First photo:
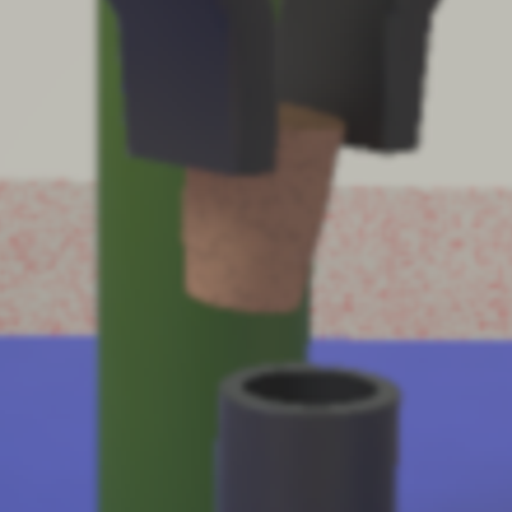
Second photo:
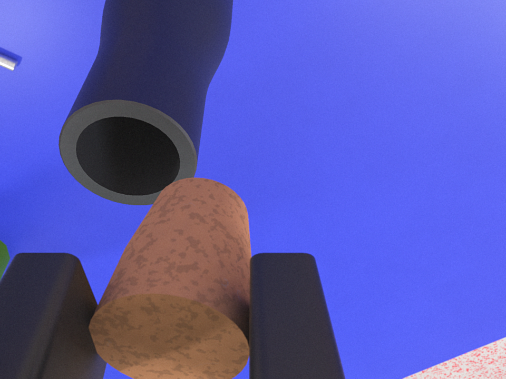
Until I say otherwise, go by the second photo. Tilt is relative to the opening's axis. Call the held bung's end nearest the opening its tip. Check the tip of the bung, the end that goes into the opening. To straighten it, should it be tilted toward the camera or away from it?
Toward the camera
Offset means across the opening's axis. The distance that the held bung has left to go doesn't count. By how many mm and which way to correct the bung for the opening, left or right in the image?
14.5 mm left
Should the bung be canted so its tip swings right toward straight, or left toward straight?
Left
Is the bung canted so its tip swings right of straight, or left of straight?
Right
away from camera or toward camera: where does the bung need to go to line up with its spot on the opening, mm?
away from camera, 5.3 mm
